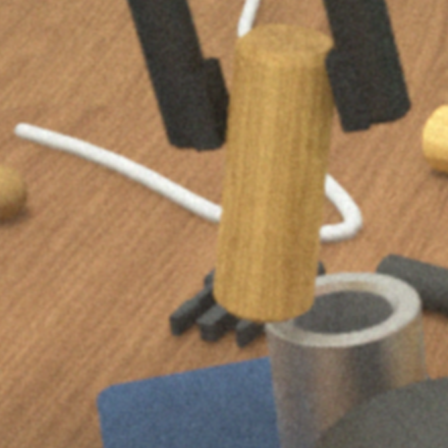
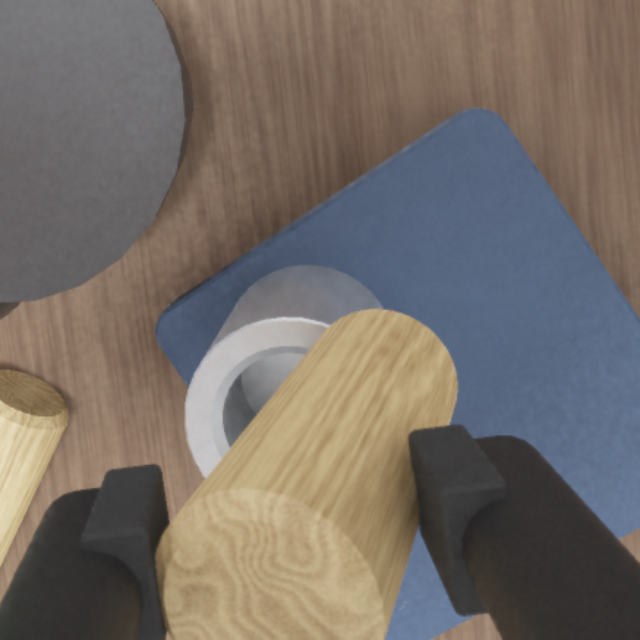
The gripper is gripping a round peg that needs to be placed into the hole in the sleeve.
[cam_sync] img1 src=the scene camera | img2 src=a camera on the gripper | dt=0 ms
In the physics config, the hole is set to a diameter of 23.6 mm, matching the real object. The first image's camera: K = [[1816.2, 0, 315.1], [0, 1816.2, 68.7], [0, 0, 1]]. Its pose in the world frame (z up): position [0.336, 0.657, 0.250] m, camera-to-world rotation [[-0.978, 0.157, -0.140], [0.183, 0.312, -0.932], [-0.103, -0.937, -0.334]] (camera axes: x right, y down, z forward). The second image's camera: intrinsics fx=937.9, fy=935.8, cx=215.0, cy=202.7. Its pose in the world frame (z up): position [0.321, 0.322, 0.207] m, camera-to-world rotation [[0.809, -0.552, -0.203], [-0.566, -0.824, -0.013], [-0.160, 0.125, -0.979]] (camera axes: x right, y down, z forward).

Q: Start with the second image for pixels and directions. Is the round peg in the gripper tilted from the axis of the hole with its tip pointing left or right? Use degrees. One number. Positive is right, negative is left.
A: 11
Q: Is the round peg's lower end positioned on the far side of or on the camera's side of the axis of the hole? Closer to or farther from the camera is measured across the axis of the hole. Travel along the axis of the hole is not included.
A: camera's side
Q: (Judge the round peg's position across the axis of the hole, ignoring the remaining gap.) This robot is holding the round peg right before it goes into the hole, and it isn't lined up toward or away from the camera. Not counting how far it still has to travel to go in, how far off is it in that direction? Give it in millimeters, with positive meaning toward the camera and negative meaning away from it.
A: +11.7 mm
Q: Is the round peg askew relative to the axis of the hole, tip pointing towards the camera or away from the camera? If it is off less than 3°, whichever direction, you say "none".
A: towards
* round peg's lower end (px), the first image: [262, 302]
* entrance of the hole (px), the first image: [341, 306]
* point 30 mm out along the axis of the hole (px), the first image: [328, 188]
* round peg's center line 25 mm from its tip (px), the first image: [272, 204]
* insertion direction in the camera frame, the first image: [0.10, 0.94, 0.33]
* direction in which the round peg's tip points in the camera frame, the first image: [-0.10, 0.93, 0.36]
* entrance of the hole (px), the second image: [291, 424]
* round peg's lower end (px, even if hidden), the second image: [383, 376]
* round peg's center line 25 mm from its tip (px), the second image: [349, 441]
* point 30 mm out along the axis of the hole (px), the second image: [273, 504]
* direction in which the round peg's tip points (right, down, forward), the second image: [0.35, -0.17, 0.92]
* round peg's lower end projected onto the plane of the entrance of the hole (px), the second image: [383, 367]
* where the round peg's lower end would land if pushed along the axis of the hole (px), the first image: [265, 321]
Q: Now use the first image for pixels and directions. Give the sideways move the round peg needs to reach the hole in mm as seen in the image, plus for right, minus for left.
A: +18.0 mm
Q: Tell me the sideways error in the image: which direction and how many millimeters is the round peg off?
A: Left, 18.0 mm
